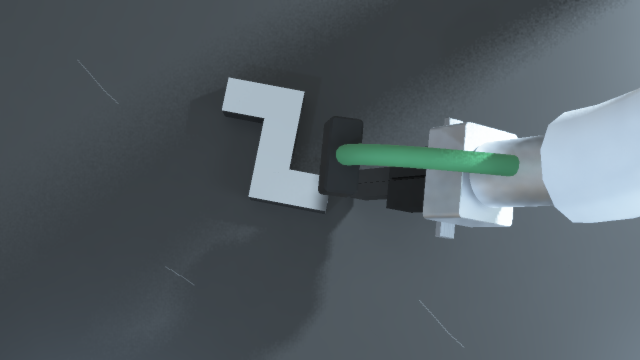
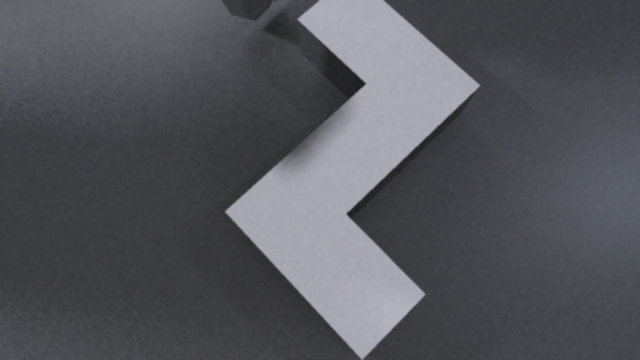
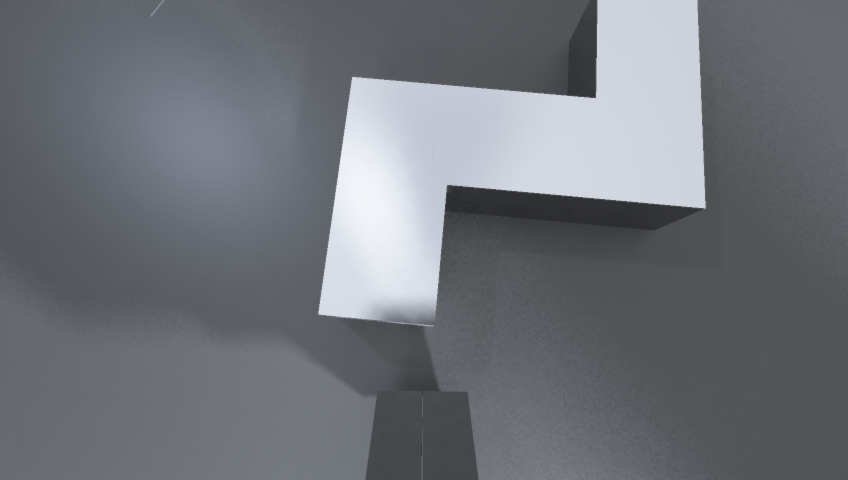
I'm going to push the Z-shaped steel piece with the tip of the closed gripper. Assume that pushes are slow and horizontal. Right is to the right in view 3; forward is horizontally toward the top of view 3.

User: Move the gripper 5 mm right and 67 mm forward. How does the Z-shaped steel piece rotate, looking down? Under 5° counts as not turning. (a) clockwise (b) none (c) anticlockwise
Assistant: a
